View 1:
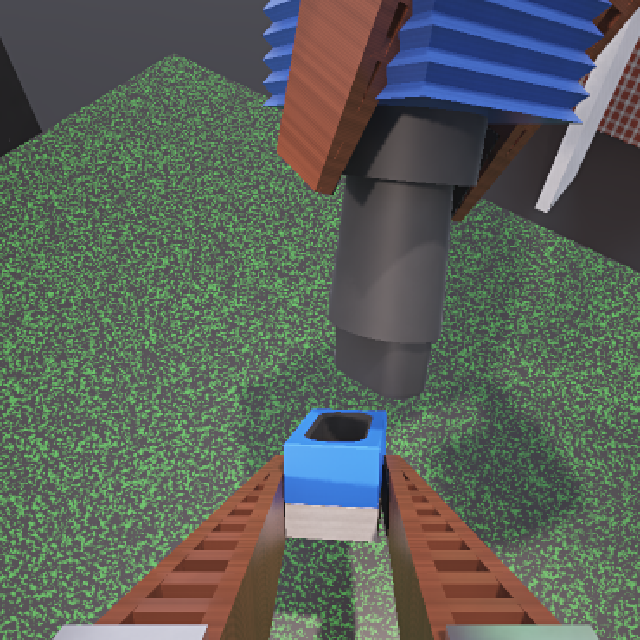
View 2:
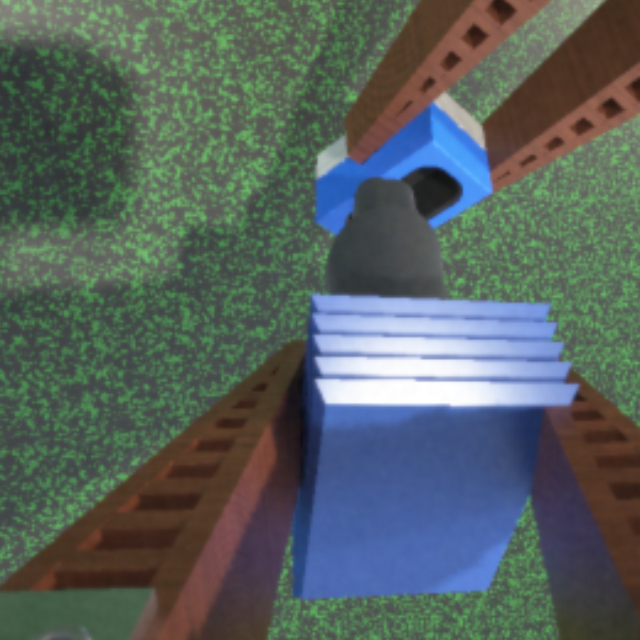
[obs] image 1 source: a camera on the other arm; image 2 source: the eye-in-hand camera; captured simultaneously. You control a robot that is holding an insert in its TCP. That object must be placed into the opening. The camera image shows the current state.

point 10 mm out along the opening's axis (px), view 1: (341,387)
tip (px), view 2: (378,228)
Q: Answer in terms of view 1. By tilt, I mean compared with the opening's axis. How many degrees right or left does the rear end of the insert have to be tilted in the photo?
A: 4° left.
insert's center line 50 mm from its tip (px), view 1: (401,152)
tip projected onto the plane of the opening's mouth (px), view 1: (375,426)
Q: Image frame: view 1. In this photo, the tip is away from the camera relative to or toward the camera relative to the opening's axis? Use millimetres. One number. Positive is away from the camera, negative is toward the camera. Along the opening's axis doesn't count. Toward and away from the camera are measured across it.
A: -0.5
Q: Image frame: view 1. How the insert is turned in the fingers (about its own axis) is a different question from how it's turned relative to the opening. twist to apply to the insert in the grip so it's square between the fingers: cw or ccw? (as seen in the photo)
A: ccw
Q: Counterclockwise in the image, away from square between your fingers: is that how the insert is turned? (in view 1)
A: No
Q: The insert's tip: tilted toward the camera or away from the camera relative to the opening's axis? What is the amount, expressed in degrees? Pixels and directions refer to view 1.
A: away, 10 degrees
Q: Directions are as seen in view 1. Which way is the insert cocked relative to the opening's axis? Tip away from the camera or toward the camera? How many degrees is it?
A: away, 10 degrees
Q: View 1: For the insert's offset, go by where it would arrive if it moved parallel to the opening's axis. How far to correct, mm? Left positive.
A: 9.1 mm
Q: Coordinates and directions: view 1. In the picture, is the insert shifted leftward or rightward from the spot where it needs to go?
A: It's shifted rightward.
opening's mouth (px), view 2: (403,208)
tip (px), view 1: (376,378)
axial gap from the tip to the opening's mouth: 12.5 mm
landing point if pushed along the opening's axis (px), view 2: (376,189)
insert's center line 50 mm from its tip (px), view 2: (402,393)
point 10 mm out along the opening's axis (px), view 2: (404,239)
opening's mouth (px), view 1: (340,425)
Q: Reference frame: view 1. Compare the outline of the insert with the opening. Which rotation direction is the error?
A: Counterclockwise
